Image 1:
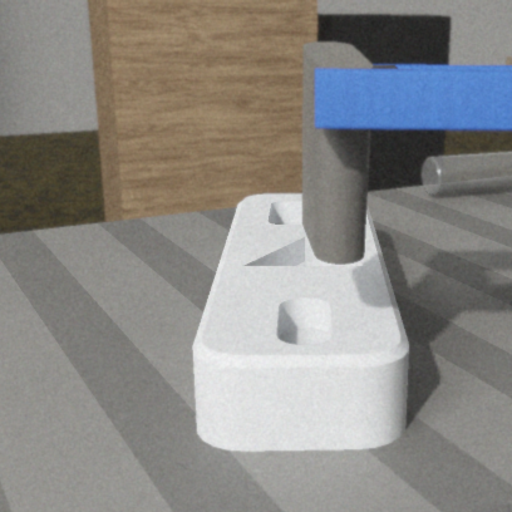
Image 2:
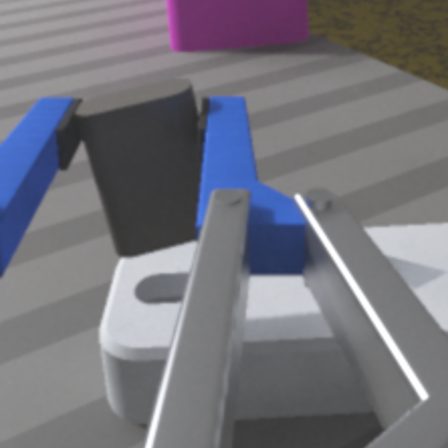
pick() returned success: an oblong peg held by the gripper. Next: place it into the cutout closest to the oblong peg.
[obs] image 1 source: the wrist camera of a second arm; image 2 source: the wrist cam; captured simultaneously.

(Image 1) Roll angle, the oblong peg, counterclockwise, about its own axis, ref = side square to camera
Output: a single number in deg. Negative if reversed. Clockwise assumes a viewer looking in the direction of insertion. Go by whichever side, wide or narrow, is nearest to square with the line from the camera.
+11
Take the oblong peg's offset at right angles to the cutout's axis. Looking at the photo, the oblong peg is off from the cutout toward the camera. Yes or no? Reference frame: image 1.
Yes
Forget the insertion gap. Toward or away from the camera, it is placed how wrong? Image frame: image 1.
Too much toward the camera
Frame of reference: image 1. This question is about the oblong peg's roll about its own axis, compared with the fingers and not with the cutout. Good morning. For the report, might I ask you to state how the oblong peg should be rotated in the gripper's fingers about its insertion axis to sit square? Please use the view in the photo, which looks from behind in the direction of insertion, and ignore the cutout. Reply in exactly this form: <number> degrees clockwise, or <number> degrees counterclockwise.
9 degrees clockwise
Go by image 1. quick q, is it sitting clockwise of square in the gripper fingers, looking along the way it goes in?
no
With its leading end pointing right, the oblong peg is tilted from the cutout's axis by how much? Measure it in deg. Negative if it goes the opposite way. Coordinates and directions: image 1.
-1
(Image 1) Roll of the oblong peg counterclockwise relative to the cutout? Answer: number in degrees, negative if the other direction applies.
+9
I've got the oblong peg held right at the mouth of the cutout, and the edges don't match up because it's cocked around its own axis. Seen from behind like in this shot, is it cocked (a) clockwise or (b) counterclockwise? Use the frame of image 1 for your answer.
b
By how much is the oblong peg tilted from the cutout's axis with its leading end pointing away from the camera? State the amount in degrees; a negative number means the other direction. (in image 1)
+8
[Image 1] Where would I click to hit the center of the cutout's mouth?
(304, 319)
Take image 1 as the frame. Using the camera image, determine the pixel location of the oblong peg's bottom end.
(331, 237)
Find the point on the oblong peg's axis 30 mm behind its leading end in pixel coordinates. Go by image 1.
(335, 97)
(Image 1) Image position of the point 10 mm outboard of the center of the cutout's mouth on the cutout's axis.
(304, 277)
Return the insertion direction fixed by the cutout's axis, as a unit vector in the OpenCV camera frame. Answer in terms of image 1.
[-0.02, 0.94, 0.33]
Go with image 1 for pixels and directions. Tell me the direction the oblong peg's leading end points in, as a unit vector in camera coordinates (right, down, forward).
[-0.04, 0.89, 0.45]
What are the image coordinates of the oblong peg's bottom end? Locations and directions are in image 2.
(169, 235)
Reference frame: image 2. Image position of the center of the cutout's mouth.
(189, 286)
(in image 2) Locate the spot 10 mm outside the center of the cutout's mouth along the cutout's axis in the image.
(185, 254)
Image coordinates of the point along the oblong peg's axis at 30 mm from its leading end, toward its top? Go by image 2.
(141, 127)
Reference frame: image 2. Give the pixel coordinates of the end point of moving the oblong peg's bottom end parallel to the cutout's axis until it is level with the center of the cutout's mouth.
(176, 302)
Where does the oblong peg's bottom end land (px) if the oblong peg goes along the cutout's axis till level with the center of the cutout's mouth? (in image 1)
(331, 324)
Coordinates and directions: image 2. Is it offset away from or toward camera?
Toward
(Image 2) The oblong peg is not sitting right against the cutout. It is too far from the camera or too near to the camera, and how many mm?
Too near to the camera, by 5 mm.
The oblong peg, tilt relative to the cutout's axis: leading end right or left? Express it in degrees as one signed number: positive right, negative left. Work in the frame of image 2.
+8
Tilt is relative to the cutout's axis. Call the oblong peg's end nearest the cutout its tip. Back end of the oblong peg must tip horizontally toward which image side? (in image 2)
Right
